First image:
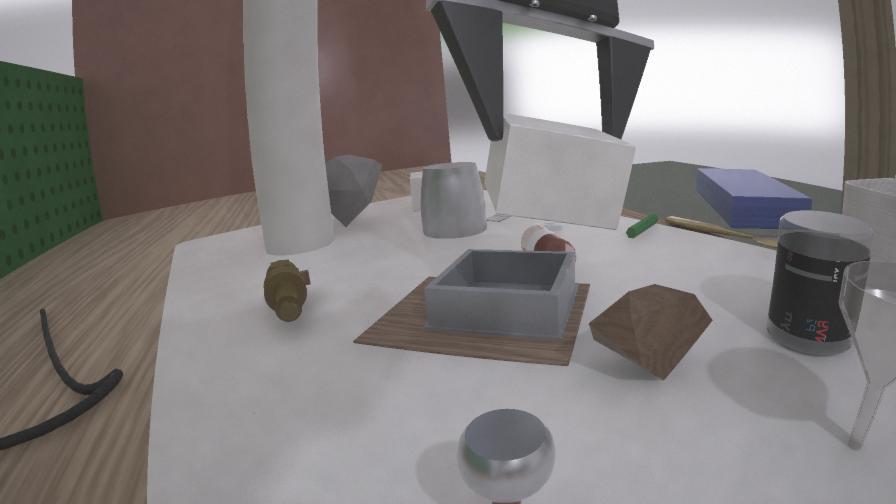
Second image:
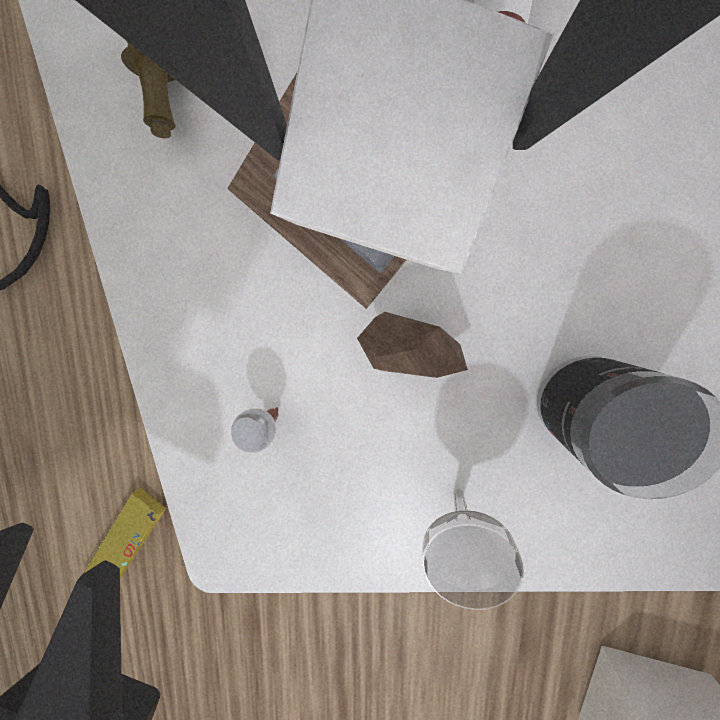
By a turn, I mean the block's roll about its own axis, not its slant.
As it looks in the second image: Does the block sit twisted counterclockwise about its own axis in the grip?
No
